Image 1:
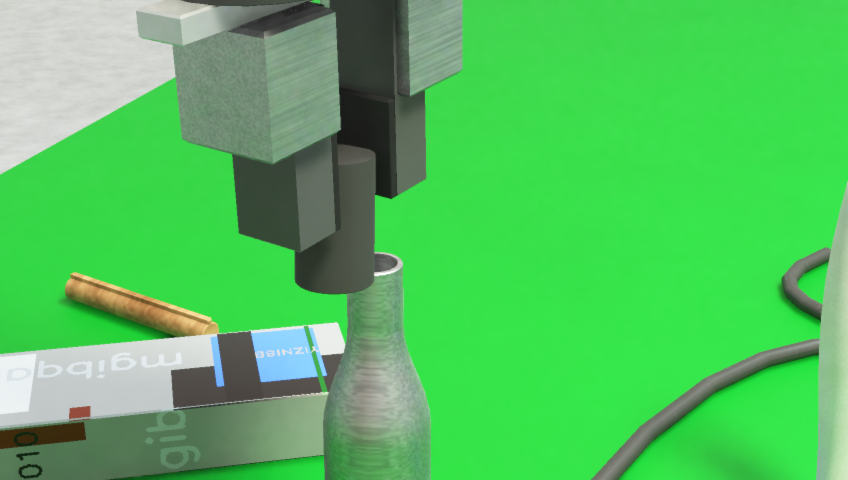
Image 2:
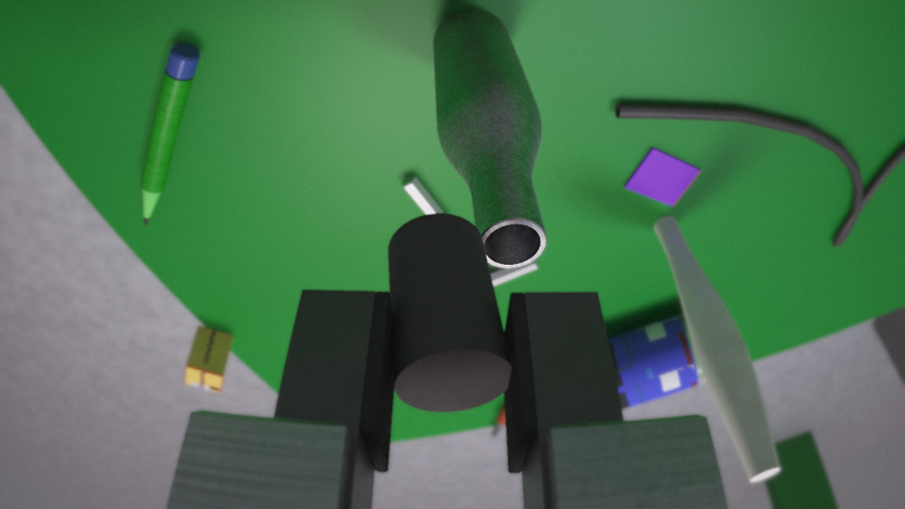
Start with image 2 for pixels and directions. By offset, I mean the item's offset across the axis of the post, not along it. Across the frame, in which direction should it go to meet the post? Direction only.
right
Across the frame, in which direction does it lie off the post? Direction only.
left
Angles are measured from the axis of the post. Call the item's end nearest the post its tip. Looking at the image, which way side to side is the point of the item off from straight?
Left
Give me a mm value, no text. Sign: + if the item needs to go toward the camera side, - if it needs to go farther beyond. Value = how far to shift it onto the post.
-2
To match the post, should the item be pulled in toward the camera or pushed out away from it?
Pushed out
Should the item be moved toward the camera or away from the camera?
away from the camera
